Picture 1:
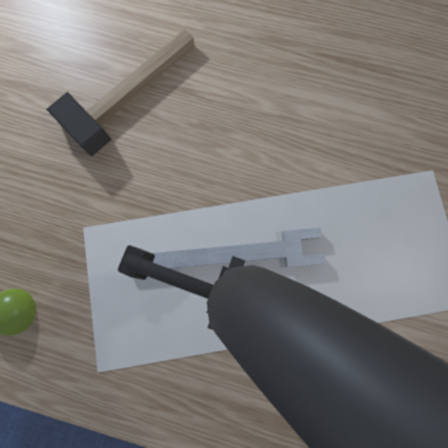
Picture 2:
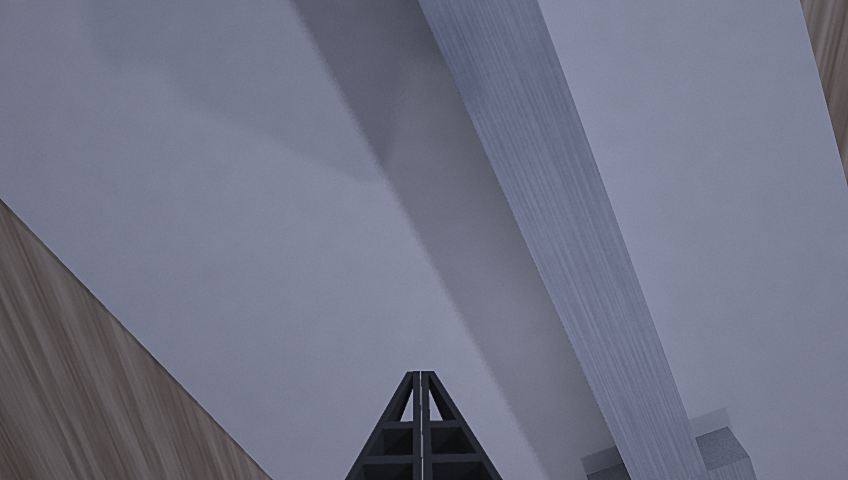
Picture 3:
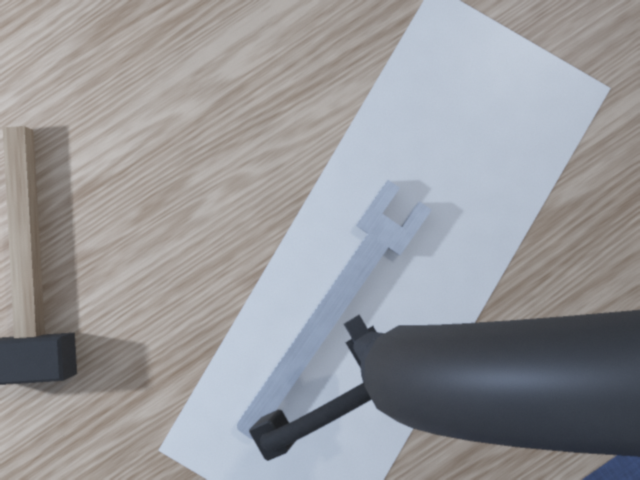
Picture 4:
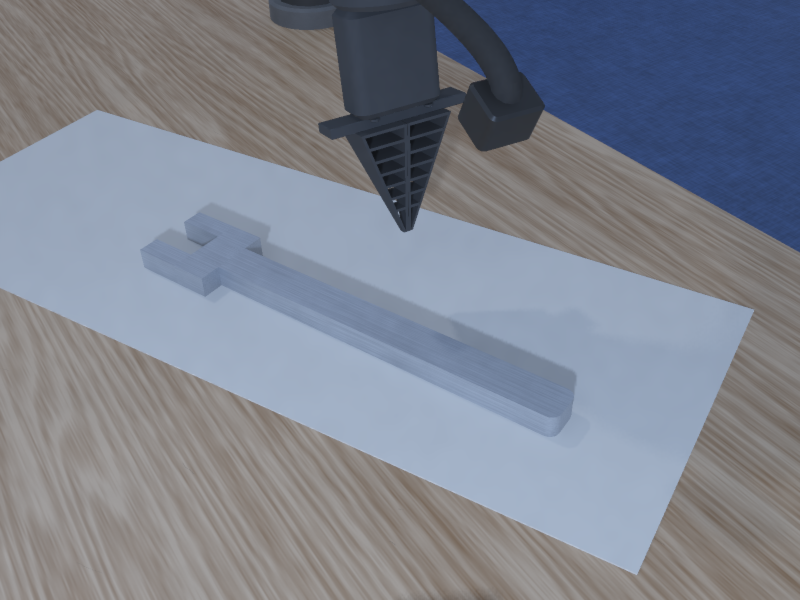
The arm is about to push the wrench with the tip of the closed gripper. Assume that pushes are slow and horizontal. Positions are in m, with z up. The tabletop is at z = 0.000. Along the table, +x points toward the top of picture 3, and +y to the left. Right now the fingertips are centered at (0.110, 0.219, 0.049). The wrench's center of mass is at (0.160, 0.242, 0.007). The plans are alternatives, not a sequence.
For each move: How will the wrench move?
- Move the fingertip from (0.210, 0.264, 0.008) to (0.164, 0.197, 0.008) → It slides, and turns clockwise by about 20° (seen from above).
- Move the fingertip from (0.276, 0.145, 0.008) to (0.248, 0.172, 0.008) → It slides along with almost no turn.
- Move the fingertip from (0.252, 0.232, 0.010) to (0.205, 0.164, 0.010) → It slides, and turns clockwise by about 25° (seen from above).
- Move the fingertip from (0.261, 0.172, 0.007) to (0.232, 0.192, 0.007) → It slides along with almost no turn.
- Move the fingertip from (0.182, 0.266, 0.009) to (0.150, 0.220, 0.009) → It slides, and turns clockwise by about 15° (seen from above).
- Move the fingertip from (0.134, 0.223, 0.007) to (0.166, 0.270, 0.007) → It slides, and turns clockwise by about 20° (seen from above).
